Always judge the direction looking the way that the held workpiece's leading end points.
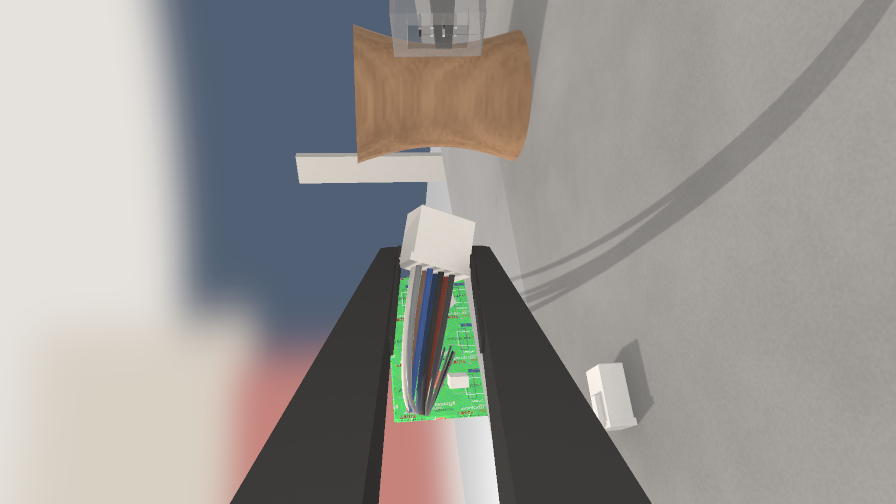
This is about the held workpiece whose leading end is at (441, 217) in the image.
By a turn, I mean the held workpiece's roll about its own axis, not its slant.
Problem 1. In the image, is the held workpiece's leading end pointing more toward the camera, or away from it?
Away
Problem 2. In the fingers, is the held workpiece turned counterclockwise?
No
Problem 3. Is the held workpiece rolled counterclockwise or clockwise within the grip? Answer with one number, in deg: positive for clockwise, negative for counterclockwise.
27
